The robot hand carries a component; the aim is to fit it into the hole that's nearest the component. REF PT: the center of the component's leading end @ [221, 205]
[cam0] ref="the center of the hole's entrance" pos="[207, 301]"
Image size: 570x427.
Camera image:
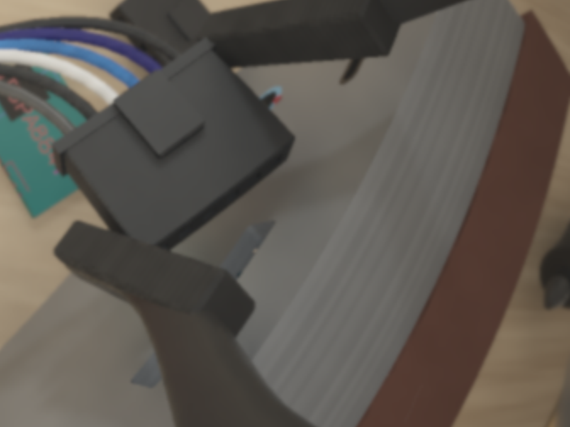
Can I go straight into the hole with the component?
Not yet. Swing the component's rear end 4 degrees toward the bottom of the picture and 33 degrees toward the viewer, pivoting on its leading end. Roll it 7 degrees anticlockwise, as seen from its rear end. Shift the component 10 mm toward the bottom of the picture and 3 mm toward the viewer. Then slide it straight in.

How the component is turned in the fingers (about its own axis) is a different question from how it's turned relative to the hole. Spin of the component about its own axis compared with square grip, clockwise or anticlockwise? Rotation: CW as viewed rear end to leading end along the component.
anticlockwise

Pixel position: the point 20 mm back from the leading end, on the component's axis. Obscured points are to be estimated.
[135, 103]

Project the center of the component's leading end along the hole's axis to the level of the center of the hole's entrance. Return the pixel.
[253, 243]
